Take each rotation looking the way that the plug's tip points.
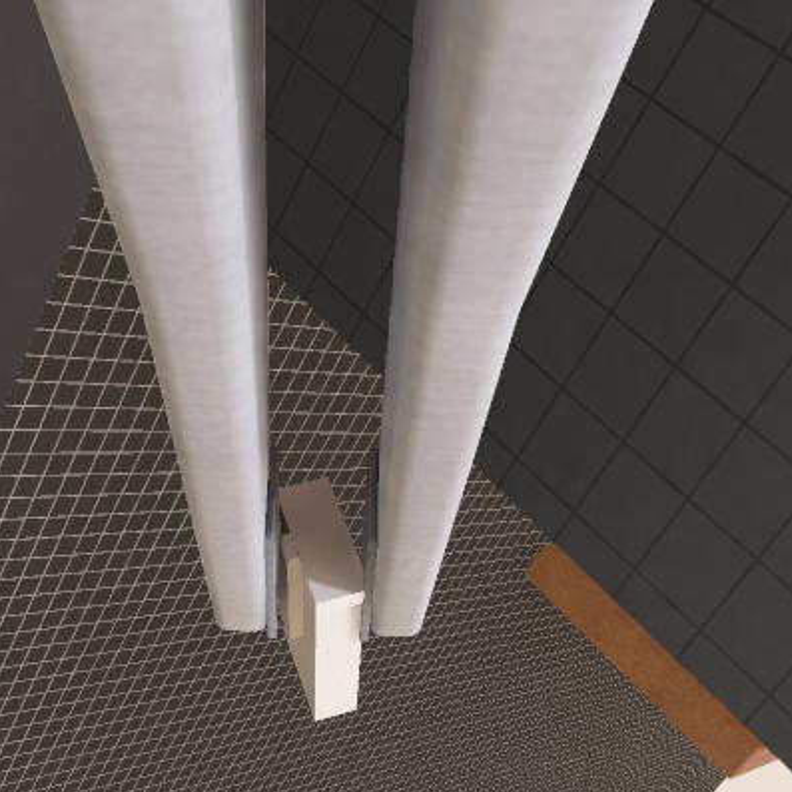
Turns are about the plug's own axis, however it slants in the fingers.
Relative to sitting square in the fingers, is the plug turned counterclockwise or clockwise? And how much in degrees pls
19 degrees counterclockwise

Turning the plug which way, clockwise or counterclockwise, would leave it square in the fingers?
Clockwise
